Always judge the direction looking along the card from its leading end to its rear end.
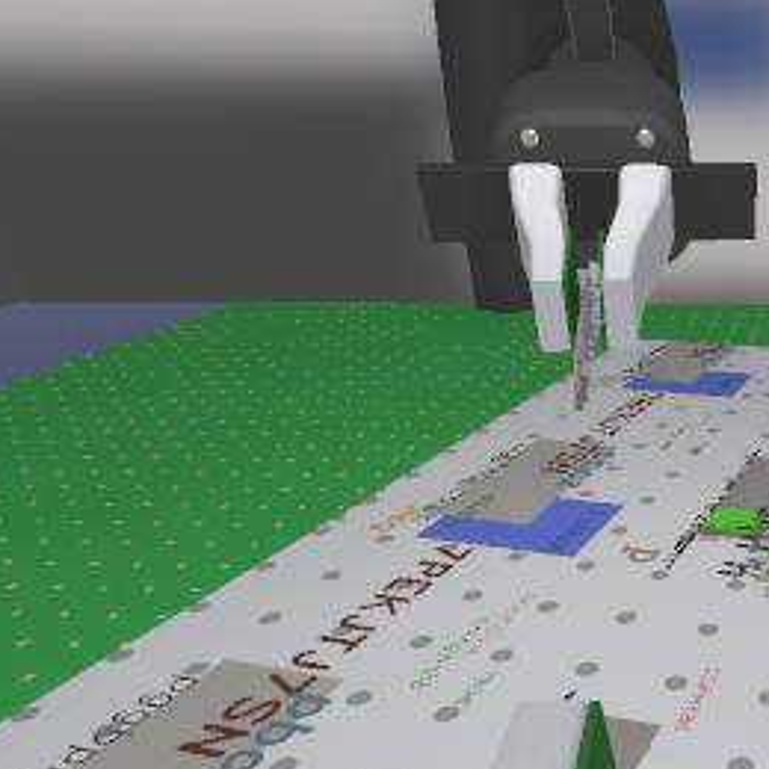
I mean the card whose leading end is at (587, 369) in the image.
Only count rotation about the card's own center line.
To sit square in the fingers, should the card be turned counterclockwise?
yes
